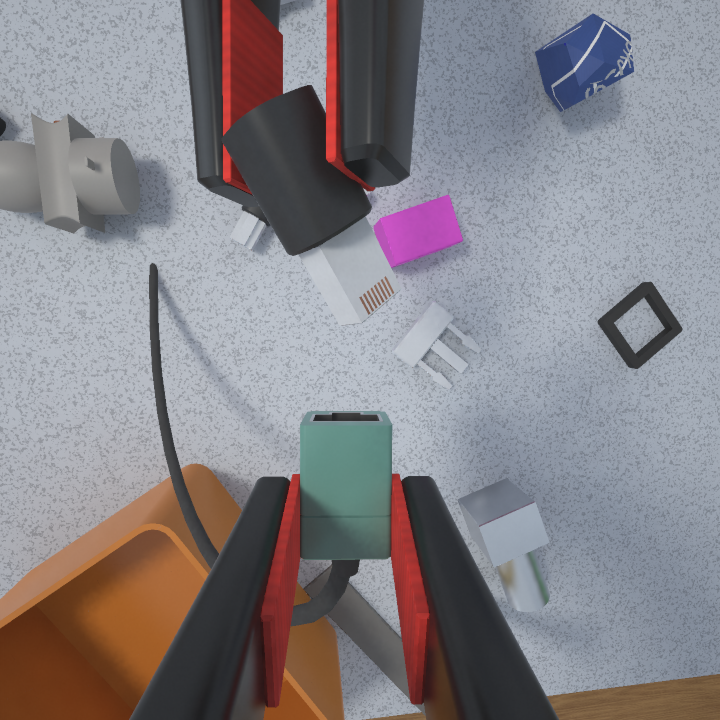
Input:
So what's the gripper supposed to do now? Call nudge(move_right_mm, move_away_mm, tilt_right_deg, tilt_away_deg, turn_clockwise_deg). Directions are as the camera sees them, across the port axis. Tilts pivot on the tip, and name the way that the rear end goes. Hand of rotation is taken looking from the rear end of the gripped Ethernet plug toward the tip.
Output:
nudge(-4.6, 3.2, 28, 21, 37)
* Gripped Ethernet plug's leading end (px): (371, 308)
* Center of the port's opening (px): (346, 417)
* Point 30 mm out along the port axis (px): (347, 261)
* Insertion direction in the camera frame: [-0.01, 1.00, 0.04]
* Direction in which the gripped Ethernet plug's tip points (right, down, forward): [0.47, 0.81, 0.36]
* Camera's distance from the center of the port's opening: 8.5 cm
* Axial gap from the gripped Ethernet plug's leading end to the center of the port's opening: 21 mm
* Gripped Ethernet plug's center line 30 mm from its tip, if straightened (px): (372, 141)
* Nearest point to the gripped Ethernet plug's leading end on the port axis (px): (346, 309)
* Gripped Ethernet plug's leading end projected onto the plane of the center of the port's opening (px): (370, 420)
